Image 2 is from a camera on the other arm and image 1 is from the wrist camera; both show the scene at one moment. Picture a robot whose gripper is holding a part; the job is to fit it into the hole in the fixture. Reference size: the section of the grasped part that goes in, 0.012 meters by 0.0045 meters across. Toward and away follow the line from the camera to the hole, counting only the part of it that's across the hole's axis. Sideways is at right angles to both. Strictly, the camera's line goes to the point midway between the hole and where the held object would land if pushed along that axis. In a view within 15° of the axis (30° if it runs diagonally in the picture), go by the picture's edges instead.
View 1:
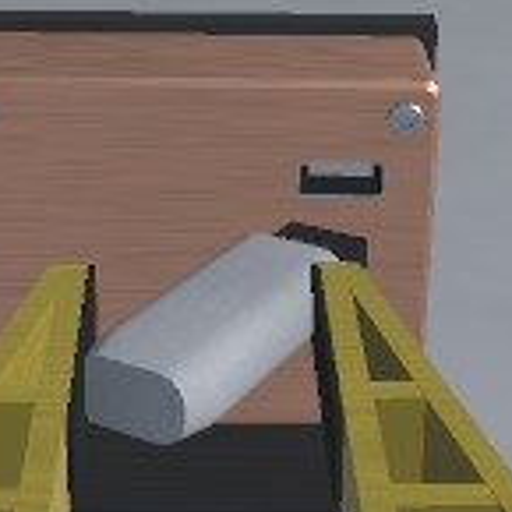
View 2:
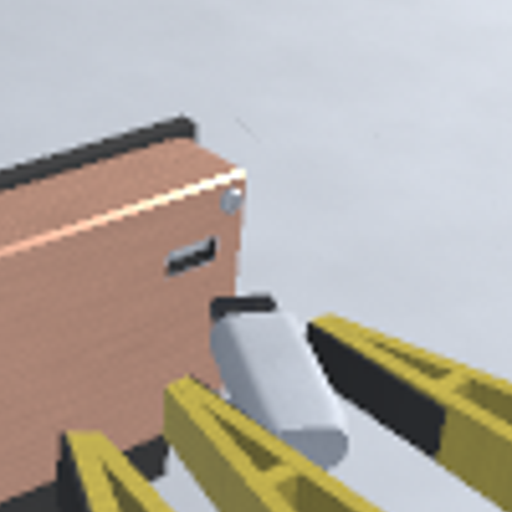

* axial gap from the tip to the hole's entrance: 18.9 mm
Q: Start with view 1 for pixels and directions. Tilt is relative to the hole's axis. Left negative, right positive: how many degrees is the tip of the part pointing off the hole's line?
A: 28°
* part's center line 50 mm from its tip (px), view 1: (139, 391)
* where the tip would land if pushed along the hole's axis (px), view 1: (318, 183)
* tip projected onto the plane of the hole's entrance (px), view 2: (178, 264)
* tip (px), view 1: (328, 243)
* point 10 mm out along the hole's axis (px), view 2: (223, 278)
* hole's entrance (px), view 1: (341, 179)
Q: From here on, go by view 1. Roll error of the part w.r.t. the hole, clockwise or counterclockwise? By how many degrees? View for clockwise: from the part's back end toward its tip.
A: counterclockwise, 1°
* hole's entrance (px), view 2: (191, 256)
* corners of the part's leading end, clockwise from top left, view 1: (291, 220), (368, 237), (367, 268), (290, 249)
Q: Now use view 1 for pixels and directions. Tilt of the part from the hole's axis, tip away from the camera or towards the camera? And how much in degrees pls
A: away, 13°
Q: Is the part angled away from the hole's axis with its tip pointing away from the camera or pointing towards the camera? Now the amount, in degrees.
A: away, 13°
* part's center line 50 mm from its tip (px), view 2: (302, 443)
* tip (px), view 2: (240, 306)
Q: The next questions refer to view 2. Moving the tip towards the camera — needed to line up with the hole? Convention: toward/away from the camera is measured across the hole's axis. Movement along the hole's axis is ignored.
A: no
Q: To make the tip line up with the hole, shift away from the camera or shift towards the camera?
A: away
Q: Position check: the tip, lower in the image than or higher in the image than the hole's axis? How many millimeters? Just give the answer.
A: lower, 2.7 mm
